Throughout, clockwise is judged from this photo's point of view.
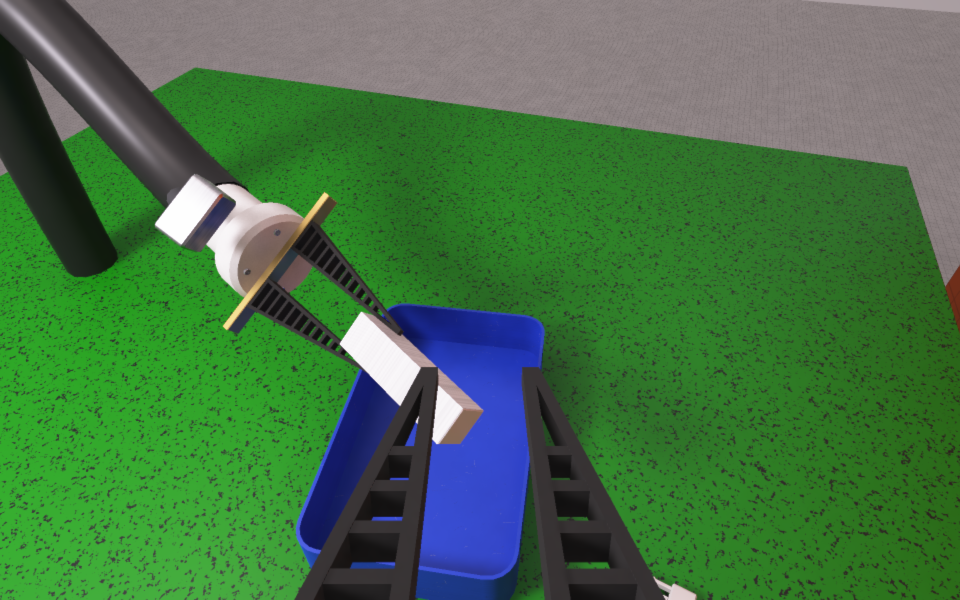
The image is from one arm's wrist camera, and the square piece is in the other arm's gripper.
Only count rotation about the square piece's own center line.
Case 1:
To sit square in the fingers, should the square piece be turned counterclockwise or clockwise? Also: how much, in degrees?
Clockwise, 8.8°
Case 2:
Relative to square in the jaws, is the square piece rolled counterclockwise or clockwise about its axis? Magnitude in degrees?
Counterclockwise, 8.8°
